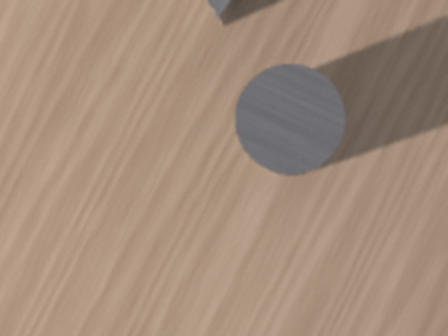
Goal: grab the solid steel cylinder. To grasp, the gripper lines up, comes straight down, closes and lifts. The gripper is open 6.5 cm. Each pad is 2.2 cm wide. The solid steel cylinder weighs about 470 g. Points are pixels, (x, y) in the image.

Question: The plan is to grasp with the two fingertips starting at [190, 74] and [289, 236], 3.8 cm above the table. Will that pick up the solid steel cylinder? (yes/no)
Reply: no
